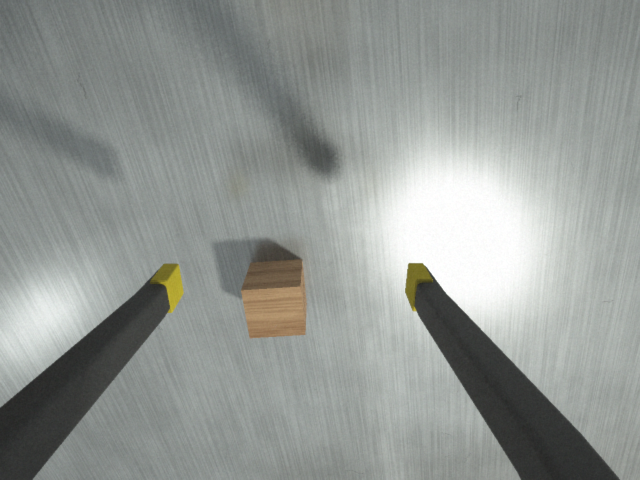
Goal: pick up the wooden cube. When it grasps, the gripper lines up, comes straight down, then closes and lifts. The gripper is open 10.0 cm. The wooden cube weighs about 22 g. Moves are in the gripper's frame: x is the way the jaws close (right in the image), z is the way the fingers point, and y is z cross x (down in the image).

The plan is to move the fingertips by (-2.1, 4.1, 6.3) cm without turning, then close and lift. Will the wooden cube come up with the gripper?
Yes.

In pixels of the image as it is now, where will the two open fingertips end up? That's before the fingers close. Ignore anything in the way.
(189, 286) and (346, 285)

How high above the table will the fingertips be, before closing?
0.4 cm
